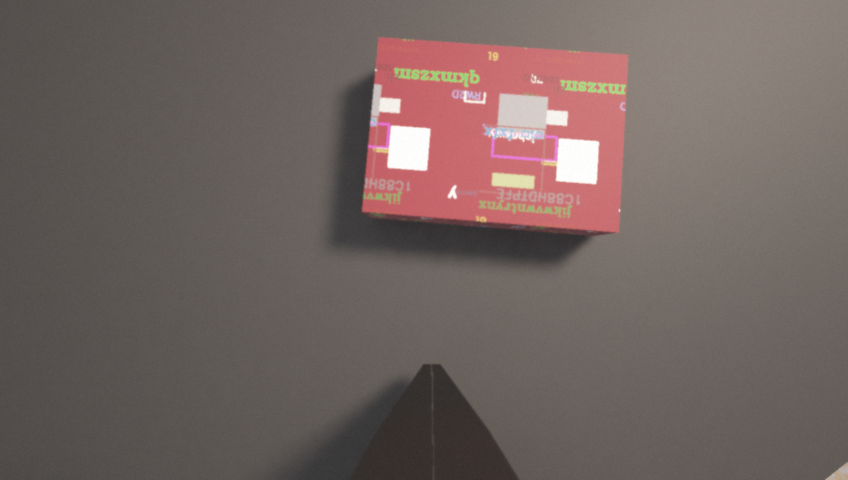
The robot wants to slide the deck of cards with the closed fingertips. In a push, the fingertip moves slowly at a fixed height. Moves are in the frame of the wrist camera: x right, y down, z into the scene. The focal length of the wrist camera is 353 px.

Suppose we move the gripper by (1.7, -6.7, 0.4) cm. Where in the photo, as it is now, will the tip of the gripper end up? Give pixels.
(478, 178)

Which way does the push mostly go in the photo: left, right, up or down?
up

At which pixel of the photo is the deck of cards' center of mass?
(491, 141)

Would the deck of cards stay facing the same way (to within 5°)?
Yes.

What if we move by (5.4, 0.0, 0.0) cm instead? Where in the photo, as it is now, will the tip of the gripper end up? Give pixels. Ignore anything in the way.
(588, 371)

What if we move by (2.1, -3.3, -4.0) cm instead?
(527, 293)

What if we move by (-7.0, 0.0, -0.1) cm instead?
(229, 371)

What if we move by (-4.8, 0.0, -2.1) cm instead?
(264, 399)

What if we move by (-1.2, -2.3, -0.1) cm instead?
(395, 305)
